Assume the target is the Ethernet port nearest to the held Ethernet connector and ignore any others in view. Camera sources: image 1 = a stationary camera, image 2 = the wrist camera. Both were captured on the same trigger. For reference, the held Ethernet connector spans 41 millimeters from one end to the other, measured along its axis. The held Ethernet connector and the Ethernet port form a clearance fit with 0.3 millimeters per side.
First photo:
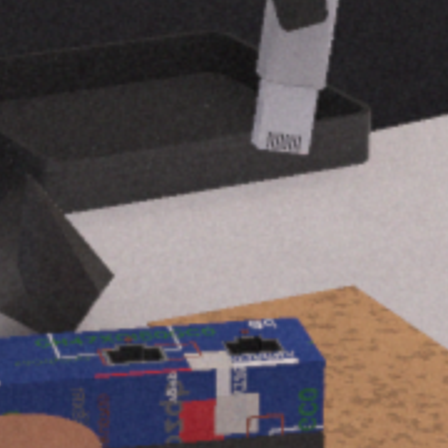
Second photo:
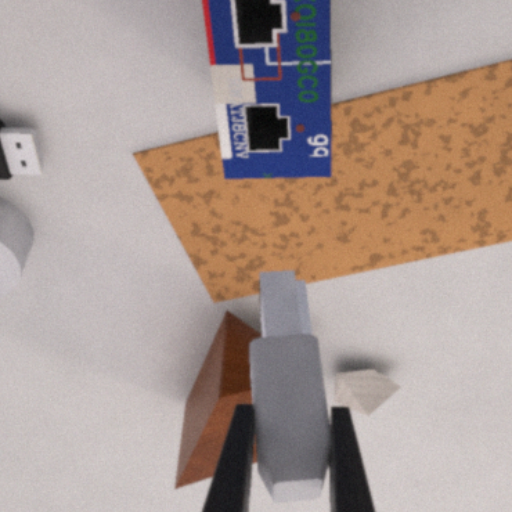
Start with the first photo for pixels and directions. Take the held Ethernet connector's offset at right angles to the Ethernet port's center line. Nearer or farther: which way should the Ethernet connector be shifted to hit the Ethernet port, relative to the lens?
Nearer
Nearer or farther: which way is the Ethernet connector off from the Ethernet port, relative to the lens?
Farther
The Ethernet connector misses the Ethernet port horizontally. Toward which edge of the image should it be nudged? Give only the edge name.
left
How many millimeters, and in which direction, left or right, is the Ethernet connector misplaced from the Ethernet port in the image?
5 mm, right
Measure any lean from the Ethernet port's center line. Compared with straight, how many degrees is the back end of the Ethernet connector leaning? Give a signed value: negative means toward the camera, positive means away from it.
+8°
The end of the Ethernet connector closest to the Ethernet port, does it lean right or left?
It leans left.
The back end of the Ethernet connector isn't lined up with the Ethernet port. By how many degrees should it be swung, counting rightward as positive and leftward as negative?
-7°
